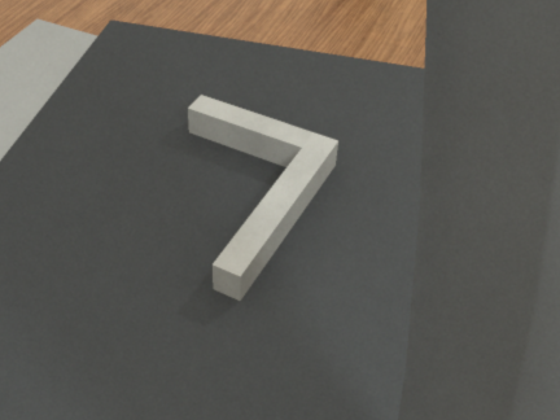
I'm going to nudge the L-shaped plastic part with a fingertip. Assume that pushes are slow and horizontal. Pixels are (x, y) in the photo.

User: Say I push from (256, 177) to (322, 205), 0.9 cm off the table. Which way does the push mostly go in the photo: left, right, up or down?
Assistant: right

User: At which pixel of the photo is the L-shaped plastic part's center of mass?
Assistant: (266, 177)

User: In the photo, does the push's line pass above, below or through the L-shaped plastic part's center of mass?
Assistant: Through it

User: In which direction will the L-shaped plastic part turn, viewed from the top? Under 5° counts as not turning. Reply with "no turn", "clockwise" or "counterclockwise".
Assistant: no turn
